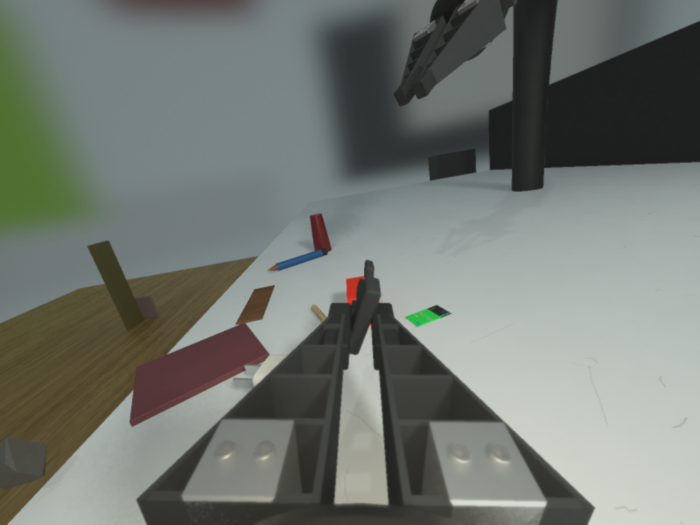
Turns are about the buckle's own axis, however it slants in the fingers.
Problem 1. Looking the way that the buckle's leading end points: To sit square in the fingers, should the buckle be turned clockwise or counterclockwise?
Counterclockwise
